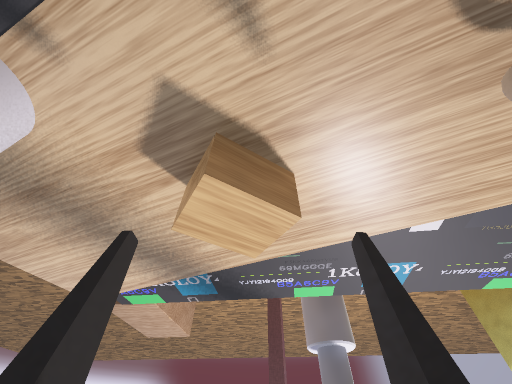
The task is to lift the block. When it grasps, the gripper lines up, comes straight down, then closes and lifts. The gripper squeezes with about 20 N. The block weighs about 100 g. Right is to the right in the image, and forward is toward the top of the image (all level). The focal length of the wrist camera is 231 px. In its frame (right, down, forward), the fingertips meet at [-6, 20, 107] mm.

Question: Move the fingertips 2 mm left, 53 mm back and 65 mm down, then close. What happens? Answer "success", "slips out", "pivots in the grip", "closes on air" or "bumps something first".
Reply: slips out
